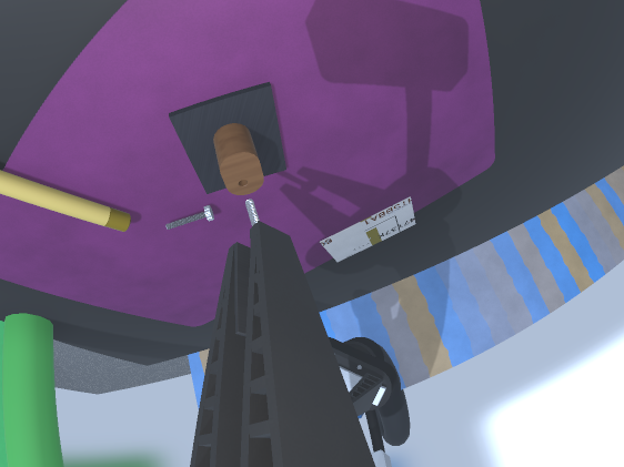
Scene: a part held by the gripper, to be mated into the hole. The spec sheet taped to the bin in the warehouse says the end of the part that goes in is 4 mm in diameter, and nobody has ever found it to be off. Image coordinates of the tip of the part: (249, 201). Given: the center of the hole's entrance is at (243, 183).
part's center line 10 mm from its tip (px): (254, 218)
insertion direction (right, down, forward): [-0.25, -0.81, 0.53]

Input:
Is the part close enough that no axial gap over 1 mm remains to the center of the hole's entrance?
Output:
no
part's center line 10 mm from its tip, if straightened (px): (253, 218)
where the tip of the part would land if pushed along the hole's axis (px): (244, 183)
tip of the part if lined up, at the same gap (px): (248, 201)
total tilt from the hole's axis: 2°
